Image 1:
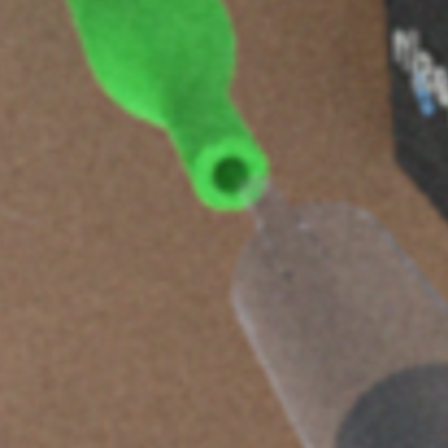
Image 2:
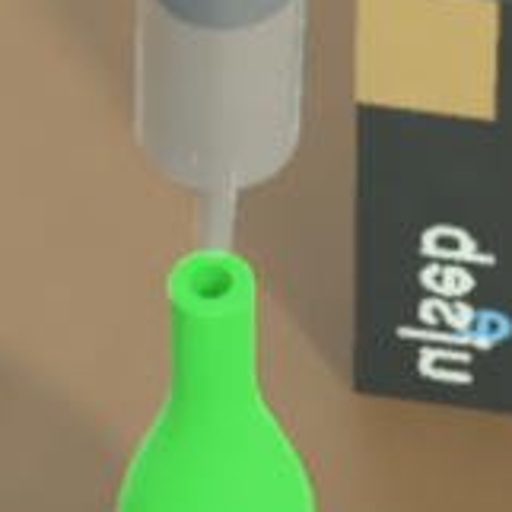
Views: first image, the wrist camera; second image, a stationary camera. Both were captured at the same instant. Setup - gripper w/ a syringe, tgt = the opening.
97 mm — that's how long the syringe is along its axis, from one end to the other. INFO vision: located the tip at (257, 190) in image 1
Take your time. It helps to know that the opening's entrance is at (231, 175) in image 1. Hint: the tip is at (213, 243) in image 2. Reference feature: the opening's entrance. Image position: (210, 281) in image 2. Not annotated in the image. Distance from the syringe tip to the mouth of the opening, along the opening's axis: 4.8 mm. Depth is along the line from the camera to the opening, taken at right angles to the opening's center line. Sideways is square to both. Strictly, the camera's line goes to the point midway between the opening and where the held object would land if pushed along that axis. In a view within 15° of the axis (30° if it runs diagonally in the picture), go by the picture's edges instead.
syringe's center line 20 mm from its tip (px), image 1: (314, 279)
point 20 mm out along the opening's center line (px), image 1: (274, 256)
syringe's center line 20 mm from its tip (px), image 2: (217, 132)
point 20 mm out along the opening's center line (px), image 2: (208, 177)
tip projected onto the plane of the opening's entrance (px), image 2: (214, 267)
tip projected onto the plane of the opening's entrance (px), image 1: (247, 173)
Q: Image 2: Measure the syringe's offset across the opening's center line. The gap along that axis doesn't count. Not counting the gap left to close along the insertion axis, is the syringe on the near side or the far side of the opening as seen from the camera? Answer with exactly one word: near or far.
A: far
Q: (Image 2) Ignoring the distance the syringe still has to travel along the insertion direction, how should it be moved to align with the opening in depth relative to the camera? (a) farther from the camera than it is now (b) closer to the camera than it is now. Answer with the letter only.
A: b
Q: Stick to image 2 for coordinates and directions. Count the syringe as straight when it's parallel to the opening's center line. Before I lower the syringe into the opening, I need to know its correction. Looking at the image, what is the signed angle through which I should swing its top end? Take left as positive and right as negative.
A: 2°
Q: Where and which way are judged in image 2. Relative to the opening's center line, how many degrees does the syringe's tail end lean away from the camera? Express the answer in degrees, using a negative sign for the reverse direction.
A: 3
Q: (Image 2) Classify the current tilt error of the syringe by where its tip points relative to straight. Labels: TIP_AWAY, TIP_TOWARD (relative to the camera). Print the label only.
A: TIP_TOWARD
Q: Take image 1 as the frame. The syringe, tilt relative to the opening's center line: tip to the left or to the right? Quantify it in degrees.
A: 2 degrees left
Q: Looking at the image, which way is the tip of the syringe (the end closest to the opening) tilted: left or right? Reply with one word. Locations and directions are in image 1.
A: left
